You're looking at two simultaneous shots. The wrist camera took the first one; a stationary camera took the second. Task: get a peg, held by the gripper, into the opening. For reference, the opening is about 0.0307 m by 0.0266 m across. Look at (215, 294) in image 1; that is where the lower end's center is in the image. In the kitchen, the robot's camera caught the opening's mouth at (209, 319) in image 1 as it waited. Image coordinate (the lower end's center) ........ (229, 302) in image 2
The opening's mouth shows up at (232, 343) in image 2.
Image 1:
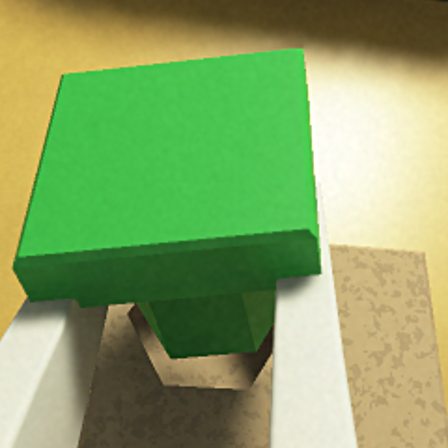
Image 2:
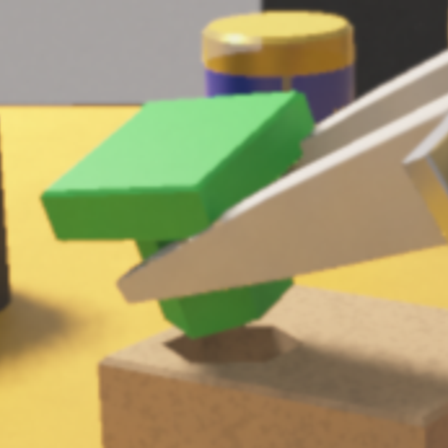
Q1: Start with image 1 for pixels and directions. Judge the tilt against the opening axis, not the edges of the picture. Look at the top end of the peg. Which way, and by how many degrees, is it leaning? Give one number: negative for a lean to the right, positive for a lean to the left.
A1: +18°

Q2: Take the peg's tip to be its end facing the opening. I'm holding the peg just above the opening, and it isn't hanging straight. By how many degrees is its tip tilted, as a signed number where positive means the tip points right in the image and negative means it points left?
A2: 18°

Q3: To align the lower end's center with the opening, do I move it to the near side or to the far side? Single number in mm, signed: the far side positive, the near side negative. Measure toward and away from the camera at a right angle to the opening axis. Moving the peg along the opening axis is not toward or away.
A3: 0

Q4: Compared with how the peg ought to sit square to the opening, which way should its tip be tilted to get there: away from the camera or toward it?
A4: Away from the camera

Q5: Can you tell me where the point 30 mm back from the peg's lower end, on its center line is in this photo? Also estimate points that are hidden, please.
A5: (182, 179)

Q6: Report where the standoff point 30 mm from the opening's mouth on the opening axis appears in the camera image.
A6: (229, 235)

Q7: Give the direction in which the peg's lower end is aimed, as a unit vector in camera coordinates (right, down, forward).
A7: [0.11, 0.71, 0.69]

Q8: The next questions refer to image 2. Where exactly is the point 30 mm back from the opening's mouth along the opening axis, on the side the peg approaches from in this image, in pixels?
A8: (227, 205)

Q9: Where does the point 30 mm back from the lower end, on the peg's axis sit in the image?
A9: (183, 176)

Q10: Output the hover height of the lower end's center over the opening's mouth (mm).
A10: 9 mm

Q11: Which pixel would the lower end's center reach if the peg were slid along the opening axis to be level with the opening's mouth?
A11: (230, 343)

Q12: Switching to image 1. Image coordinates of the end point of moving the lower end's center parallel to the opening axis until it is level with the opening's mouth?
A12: (210, 317)

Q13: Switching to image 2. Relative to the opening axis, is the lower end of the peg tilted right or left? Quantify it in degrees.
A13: right, 17°

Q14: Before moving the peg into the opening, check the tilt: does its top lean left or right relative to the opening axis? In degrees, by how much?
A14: left, 17°

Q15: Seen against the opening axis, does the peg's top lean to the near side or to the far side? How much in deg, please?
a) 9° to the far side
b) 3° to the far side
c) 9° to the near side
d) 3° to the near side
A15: c
